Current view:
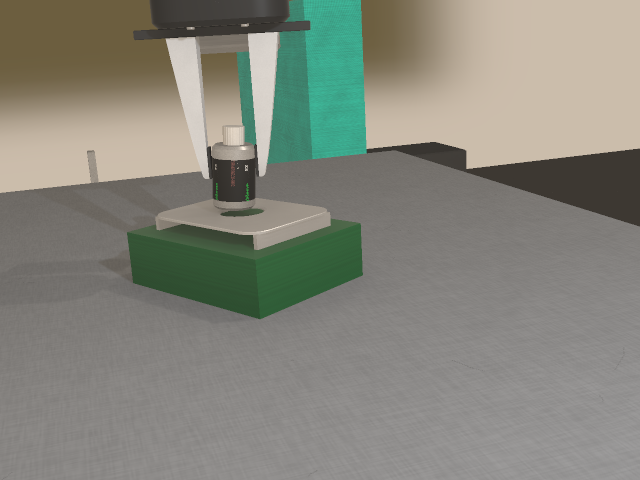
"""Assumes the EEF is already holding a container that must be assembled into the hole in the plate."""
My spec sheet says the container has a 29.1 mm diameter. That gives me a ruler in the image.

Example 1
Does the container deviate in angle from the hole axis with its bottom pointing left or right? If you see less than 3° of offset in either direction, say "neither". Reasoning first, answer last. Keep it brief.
Bottom at (234, 206)
50 mm back along its center line: (233, 134)
If it were straight, that would be at (227, 134)
The difference has a component of 5.7 px right
At about 1.5 px/mm, that's 5.7 / 1.5 = 3.8 mm
Its rear end leans asin(3.8 / 50) = 4° that way, so its bottom points left
Final answer: Left

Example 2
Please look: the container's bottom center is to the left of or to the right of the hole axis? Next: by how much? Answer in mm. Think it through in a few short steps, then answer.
Bottom at (234, 206), hole at (242, 210)
Gap along the axis ≈ 2.6 mm
Pushed straight in, it lands at (234, 210)
Its miss has a component of 7.6 px left
Scale that way ≈ 1.46 px/mm
Offset = 7.6 / 1.46 = 5.2 mm
Final answer: Left, 5.2 mm

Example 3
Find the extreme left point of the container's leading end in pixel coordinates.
(215, 206)

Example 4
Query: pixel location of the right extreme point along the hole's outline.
(264, 209)

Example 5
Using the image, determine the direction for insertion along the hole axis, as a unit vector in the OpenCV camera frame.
[0.06, 0.96, 0.26]

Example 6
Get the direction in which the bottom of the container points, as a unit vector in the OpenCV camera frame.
[-0.02, 0.96, 0.26]

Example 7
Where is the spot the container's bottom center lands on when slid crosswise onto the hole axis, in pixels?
(241, 207)
